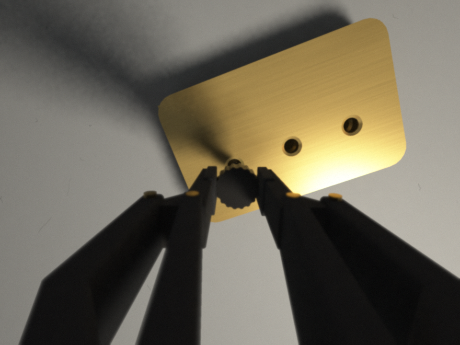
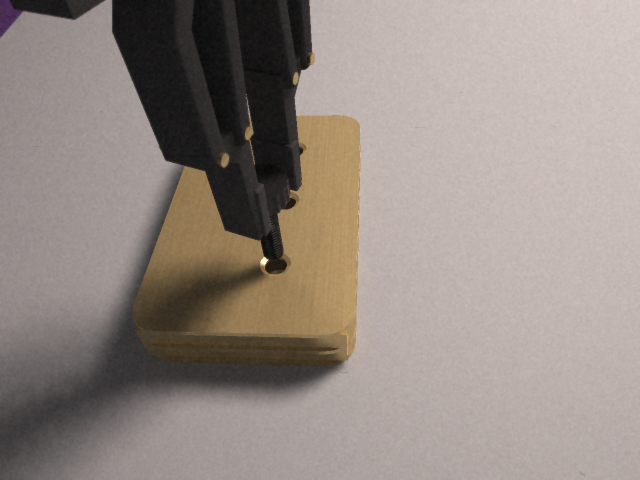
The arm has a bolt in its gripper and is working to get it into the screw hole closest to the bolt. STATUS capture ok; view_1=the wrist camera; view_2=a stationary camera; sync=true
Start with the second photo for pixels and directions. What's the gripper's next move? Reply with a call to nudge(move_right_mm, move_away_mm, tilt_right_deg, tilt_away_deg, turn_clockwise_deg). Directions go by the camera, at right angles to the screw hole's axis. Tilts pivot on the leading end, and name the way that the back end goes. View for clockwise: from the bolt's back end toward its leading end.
nudge(-0.2, -0.3, 0, 0, 0)
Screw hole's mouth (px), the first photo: (234, 166)
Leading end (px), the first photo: (235, 168)
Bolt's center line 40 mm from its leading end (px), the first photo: (237, 185)
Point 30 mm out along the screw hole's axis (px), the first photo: (235, 177)
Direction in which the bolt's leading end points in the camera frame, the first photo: [0.01, -0.26, 0.97]
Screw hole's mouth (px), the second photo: (275, 264)
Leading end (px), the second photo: (273, 253)
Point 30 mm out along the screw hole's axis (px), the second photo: (266, 221)
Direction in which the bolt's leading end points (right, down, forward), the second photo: [0.07, 0.67, 0.74]
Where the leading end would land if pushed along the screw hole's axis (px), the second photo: (275, 263)
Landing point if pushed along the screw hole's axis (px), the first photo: (235, 166)
